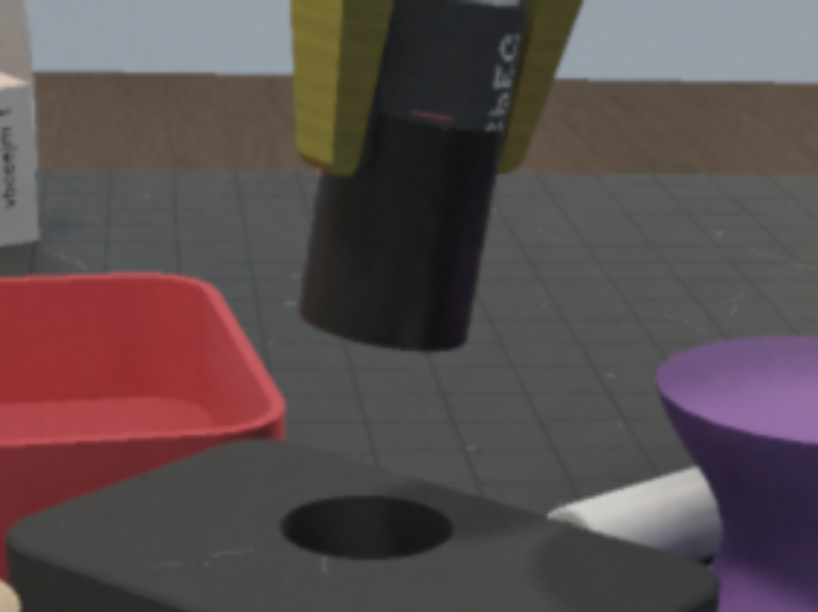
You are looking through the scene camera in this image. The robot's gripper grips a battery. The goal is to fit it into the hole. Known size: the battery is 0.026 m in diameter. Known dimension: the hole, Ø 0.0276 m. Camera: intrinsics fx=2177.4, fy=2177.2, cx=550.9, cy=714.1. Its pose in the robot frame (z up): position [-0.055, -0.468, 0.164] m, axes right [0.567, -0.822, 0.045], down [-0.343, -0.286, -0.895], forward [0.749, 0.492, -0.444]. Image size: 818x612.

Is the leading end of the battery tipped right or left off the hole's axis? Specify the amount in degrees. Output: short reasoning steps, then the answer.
Leading end at (382, 327)
30 mm back along its center line: (415, 127)
If it were straight, that would be at (384, 125)
The difference has a component of 30.7 px right
At about 6.89 px/mm, that's 30.7 / 6.89 = 4.5 mm
Its upper end leans asin(4.5 / 30) = 9° that way, so its leading end points left
=> 9° left

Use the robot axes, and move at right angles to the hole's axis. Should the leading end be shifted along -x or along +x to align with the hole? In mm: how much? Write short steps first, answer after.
Move right ≈ -2.1 mm, along [0.62, -0.78, 0.00]
Move farther from the camera ≈ 2.0 mm, along [0.78, 0.62, 0.00]
x: -2.1 × 0.62 + 2.0 × 0.78 = 0.3 mm
=> 0.3 mm +x

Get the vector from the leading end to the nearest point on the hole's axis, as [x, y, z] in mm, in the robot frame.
[0.2, 2.9, 0.0]

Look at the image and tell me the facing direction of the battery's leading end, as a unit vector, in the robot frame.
[-0.12, 0.09, -0.99]

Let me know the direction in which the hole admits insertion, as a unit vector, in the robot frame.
[0.00, 0.00, -1.00]

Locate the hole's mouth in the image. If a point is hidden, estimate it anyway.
(366, 526)

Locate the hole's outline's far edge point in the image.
(367, 495)

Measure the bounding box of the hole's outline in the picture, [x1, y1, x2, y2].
[279, 495, 453, 559]

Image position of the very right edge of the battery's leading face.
(466, 341)

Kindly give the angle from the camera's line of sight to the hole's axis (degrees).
68

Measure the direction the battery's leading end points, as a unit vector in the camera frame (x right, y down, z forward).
[-0.19, 0.90, 0.39]

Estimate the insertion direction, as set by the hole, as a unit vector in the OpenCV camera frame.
[-0.05, 0.89, 0.44]

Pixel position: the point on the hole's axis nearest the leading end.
(368, 322)

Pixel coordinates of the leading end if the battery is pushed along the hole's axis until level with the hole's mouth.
(380, 531)

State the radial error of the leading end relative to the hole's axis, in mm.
2.9
